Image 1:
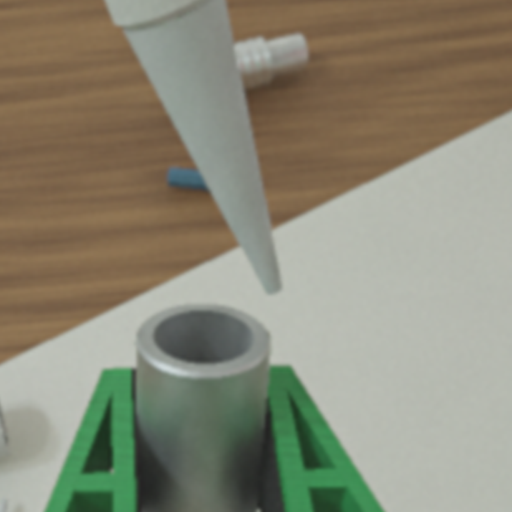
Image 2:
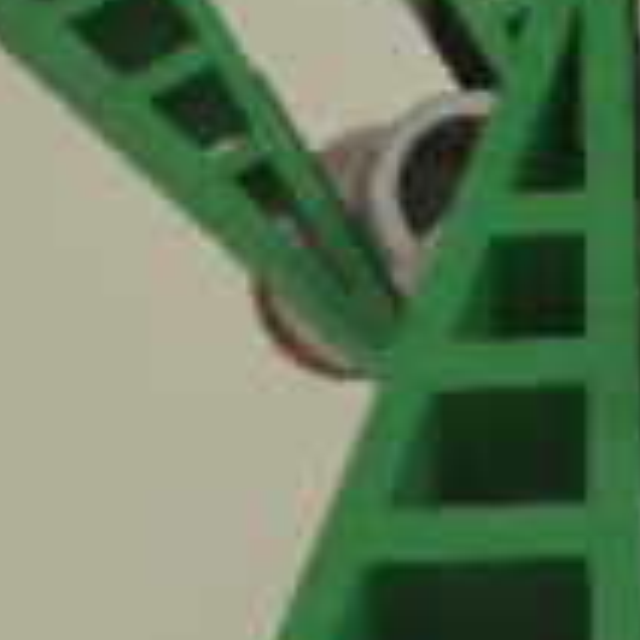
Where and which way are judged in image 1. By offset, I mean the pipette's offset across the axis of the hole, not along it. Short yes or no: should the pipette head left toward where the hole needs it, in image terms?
Yes
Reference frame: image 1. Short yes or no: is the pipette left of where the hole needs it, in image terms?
No
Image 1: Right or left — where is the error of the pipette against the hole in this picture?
Right
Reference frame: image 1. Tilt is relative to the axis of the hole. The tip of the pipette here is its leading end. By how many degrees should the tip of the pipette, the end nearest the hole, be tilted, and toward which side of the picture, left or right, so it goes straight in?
21° to the left
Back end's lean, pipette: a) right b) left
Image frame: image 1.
b
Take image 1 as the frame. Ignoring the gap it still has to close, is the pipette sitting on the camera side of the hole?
No
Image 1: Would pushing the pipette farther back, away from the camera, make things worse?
Yes
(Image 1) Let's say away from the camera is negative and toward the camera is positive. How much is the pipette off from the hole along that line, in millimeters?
-4.5 mm
